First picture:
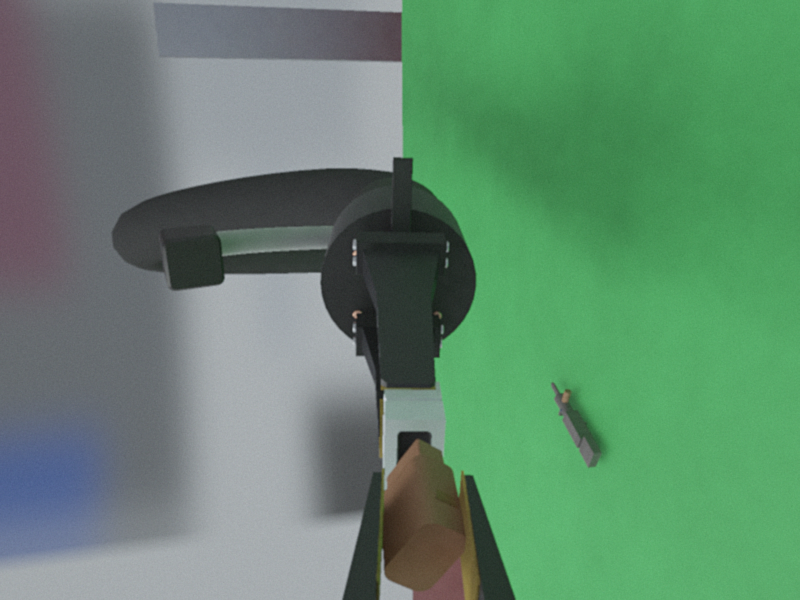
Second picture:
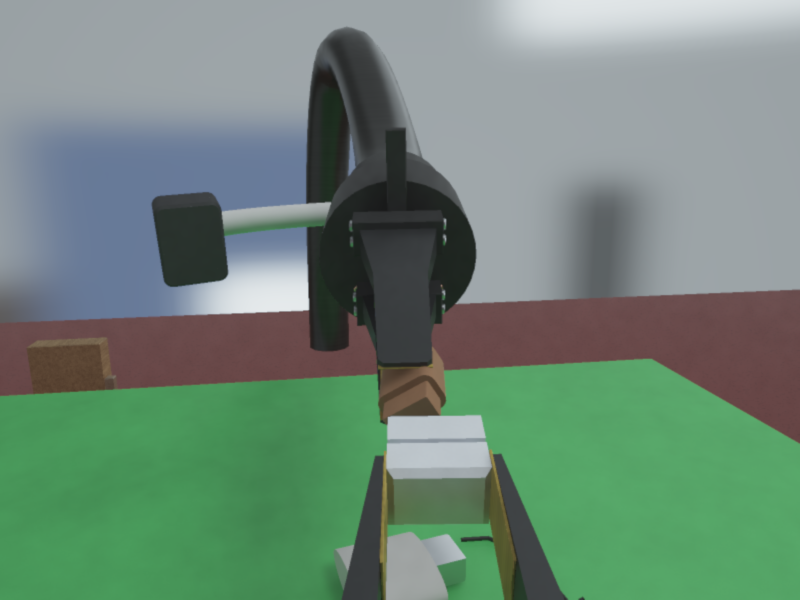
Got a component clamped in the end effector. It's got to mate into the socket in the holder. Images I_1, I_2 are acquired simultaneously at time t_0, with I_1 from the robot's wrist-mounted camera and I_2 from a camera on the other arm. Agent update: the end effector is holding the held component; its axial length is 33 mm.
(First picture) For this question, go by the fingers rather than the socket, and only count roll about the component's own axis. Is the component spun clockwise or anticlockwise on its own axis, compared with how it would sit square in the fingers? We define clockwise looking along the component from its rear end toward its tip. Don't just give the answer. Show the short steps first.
Across its tip, its midline runs from (401, 457) to (425, 469)
Square in the fingers, that would run from (399, 463) to (428, 463)
So it's rolled about 32° clockwise
Answer: Clockwise

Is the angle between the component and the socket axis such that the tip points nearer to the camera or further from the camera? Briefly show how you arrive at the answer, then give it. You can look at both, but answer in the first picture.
Tip at (413, 463)
30 mm back along its center line: (424, 548)
If it were straight, that would be at (419, 545)
The difference has a component of 3.4 px further from the camera
At about 3.19 px/mm, that's 3.4 / 3.19 = 1.1 mm
Its rear end leans asin(1.1 / 30) = 2° that way, so its tip points nearer to the camera
Answer: Nearer

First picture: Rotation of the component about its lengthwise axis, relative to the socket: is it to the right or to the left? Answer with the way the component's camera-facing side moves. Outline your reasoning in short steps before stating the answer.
Across its tip, its midline runs from (401, 457) to (425, 469)
Matched to the socket, that would run from (399, 463) to (428, 463)
So it's rolled about 31° to the right
Answer: Right

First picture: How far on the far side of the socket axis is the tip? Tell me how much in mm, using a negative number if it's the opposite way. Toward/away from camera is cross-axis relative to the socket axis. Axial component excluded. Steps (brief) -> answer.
The first picture: tip at (413, 463), socket at (413, 456)
The second picture: tip at (411, 418), socket at (434, 442)
Let g be the gap along the axis, d the offset away from the first picture's camera, and s the offset to the right in the first picture
s ≈ -0.1 mm
In the first picture it looks 2.1 mm out along the axis: 0.61 g + 0.79 d = 2.1
In the second picture it looks -6.2 mm across the axis (right is positive): 0.98 d - 0.17 s = -6.2
Solving: g = 11.7 mm, d = -6.3 mm
Answer: -6.3

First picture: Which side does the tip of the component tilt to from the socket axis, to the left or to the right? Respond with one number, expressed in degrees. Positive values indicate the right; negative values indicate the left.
-2

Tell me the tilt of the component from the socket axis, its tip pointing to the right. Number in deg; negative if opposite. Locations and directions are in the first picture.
-2
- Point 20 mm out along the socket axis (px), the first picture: (416, 502)
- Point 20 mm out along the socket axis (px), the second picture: (430, 404)
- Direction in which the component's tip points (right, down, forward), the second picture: [-0.03, 0.35, -0.93]
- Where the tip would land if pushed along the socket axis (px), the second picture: (412, 441)
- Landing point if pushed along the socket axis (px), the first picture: (412, 438)

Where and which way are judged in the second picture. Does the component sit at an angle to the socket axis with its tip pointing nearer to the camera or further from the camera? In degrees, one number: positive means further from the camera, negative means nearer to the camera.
-2

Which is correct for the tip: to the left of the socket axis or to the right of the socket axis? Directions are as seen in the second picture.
Left

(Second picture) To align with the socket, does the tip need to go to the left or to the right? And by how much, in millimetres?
Right, 6.2 mm
